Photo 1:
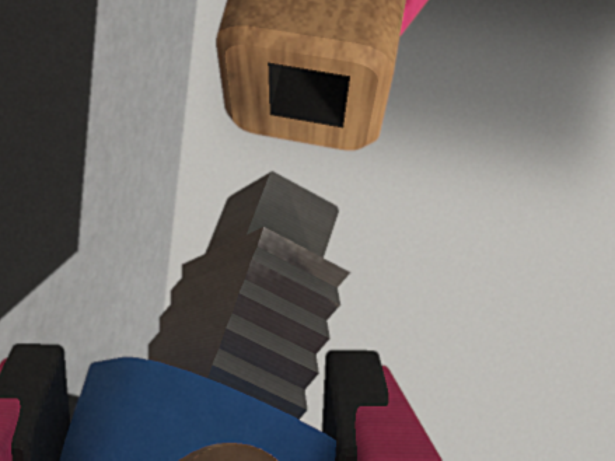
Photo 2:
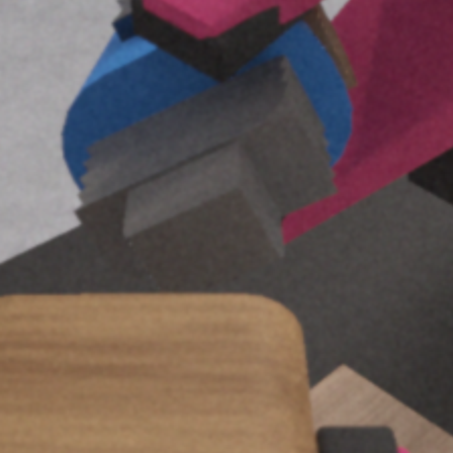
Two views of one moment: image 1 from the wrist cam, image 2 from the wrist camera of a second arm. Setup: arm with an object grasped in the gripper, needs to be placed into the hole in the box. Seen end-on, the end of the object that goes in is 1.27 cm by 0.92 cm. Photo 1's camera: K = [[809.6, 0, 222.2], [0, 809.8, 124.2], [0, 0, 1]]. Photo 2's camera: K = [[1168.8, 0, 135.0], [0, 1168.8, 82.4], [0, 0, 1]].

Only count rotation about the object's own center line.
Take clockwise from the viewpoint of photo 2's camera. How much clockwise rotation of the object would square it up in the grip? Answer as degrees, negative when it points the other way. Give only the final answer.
25
